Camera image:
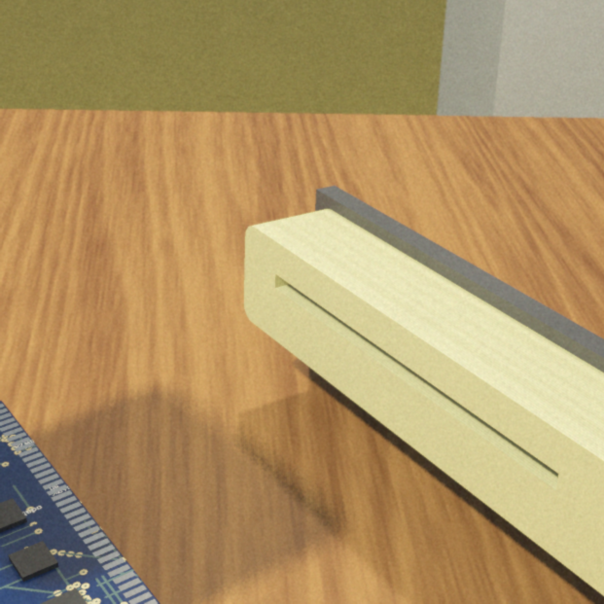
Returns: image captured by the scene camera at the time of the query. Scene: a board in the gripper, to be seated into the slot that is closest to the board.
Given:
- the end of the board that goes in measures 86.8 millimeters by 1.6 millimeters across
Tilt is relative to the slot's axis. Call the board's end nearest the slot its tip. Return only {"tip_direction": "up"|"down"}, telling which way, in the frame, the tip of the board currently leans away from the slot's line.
{"tip_direction": "up"}

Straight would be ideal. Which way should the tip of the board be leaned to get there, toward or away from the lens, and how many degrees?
Away from the lens, 4°

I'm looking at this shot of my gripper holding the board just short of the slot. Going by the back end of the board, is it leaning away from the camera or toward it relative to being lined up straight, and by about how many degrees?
Away from the camera, 4°

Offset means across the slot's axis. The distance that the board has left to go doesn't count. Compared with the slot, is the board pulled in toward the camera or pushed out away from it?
Pushed out

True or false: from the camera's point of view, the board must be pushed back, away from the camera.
False
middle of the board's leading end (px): (90, 516)
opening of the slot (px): (397, 368)
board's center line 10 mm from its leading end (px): (36, 538)
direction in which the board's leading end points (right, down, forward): [0.82, -0.28, 0.50]
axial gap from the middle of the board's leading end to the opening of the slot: 62 mm
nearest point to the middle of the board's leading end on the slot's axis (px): (104, 462)
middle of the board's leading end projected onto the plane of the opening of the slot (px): (372, 419)
